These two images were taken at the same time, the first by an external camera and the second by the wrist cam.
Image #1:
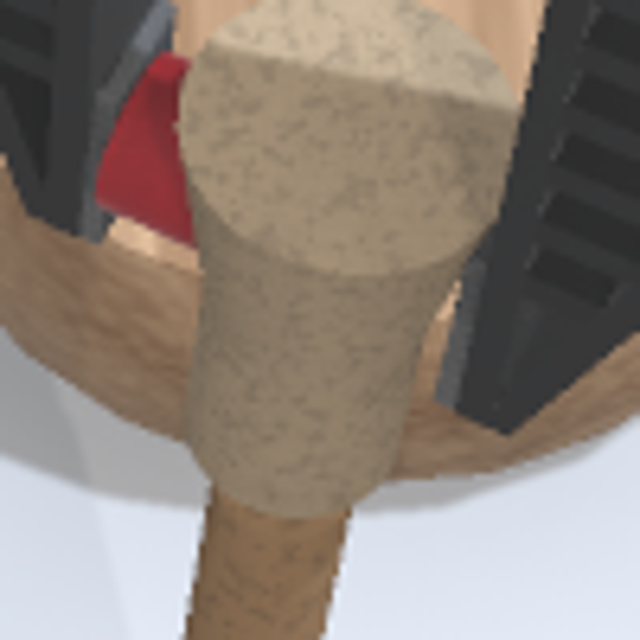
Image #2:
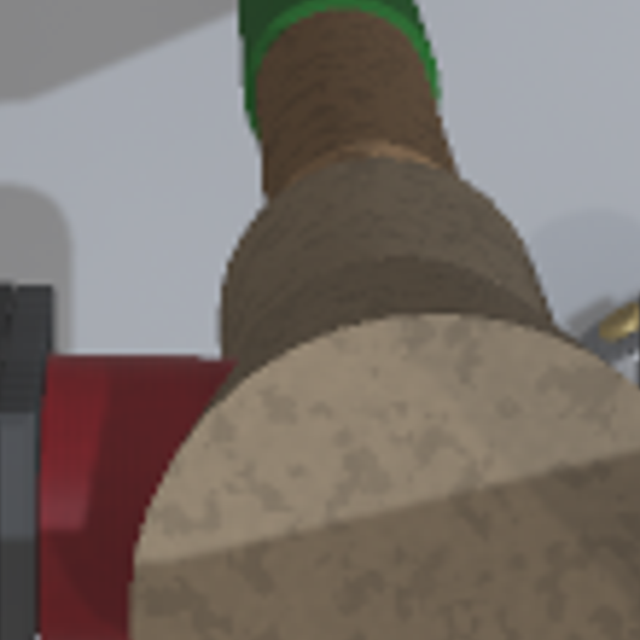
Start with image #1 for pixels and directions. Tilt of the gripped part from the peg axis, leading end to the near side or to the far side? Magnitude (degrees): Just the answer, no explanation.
0 degrees

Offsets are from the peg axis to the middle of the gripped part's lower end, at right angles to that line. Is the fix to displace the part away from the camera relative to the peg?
Yes

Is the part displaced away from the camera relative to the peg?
No
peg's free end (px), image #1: [285, 475]
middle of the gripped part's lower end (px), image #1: [291, 424]
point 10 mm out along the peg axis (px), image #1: [297, 415]
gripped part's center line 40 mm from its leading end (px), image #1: [343, 162]
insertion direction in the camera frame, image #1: [0.01, 0.58, 0.81]
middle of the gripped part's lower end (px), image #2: [380, 313]
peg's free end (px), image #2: [371, 244]
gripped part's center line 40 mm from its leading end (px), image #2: [428, 572]
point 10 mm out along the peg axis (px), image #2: [380, 291]
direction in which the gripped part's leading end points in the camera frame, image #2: [0.01, -0.12, 0.99]
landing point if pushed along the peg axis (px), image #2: [370, 263]
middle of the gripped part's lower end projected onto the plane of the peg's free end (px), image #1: [279, 485]
